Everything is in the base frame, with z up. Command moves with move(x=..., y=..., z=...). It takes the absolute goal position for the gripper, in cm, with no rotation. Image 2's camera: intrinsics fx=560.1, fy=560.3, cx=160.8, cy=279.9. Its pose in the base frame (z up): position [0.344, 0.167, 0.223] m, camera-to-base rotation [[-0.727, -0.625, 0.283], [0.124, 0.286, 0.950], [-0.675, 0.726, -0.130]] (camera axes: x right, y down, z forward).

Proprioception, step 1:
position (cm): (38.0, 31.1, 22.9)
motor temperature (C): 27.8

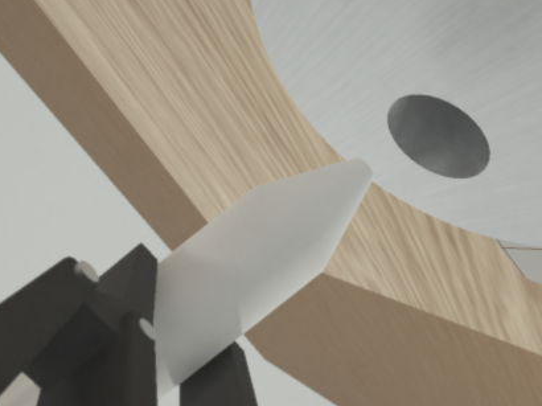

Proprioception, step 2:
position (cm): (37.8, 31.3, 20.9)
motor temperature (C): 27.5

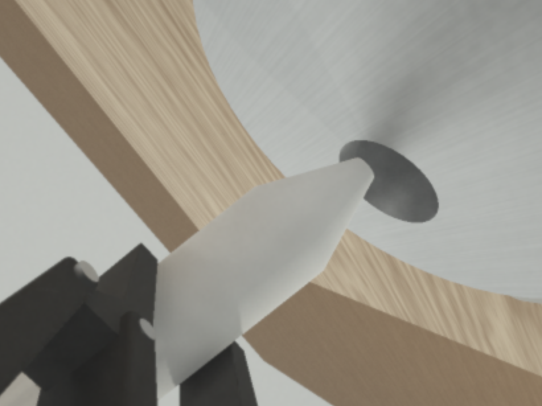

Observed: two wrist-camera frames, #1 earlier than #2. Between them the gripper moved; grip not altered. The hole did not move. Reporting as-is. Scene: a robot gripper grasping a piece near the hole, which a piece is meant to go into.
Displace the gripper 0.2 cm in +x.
move(x=38.0, y=31.3, z=20.9)
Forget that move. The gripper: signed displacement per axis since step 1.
(-0.2, 0.2, -2.0)
